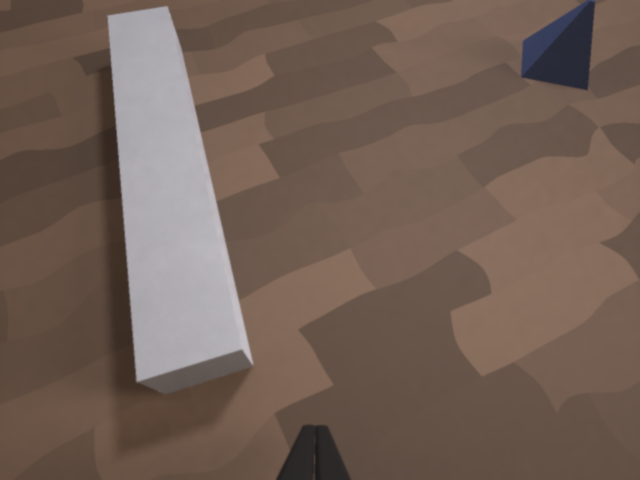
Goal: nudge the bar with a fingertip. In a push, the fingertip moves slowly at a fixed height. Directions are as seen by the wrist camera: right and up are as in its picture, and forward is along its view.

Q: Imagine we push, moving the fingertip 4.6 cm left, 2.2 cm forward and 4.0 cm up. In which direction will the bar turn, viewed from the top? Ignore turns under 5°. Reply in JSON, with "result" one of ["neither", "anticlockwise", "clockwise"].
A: {"result": "clockwise"}

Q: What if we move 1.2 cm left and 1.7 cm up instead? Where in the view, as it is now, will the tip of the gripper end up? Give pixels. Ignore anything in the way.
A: (272, 371)
